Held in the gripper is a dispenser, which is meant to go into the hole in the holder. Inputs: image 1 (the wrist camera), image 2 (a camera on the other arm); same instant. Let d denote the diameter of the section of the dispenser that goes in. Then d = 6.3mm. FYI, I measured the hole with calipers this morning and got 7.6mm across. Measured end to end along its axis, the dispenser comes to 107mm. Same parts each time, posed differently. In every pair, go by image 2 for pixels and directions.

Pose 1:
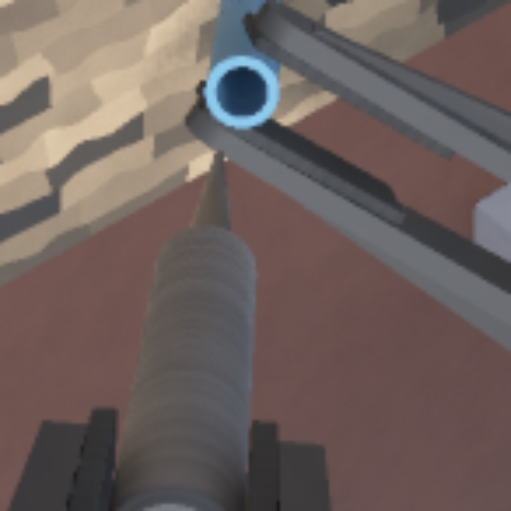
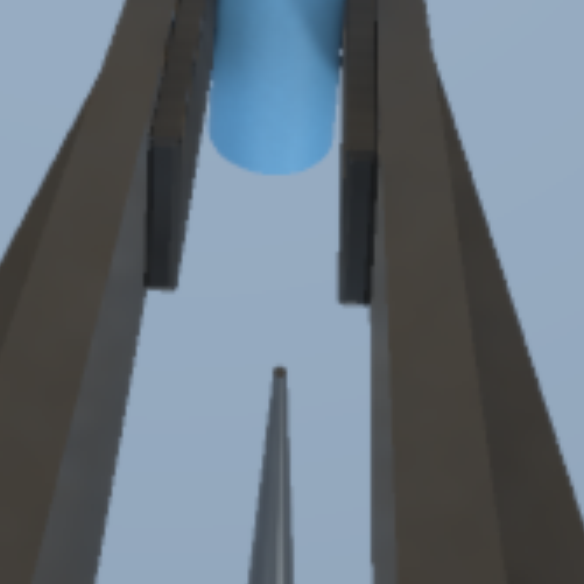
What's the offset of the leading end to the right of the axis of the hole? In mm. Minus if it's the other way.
+2.5
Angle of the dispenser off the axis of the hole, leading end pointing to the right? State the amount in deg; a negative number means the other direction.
-2
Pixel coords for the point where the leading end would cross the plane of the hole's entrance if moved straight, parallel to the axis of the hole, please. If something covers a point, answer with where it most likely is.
x=301, y=124

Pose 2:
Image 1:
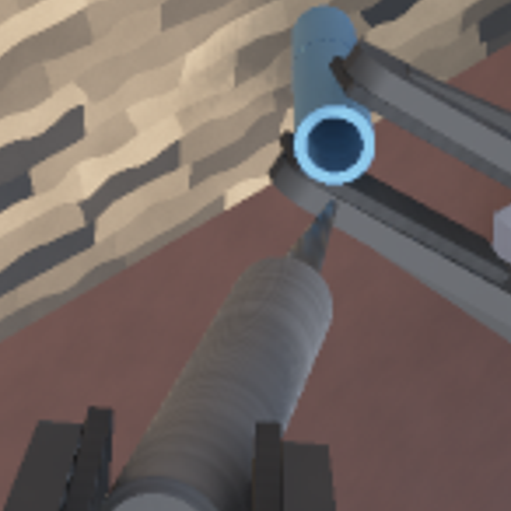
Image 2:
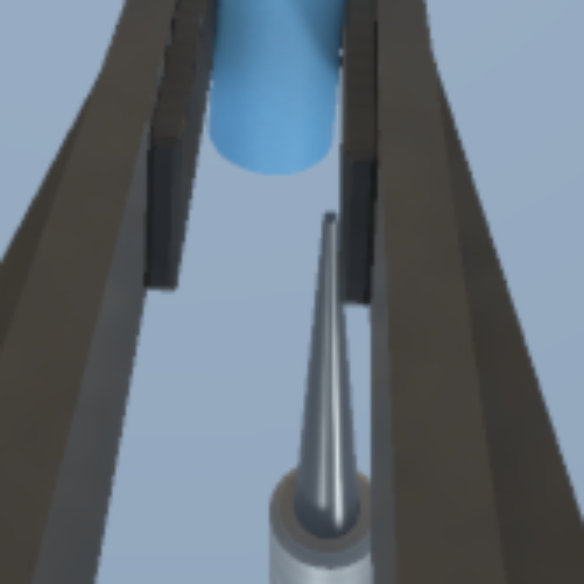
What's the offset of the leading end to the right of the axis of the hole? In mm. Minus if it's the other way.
+5.6
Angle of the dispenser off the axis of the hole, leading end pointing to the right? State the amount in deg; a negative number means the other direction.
-3
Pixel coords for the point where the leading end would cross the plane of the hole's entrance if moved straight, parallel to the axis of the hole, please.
x=335, y=164
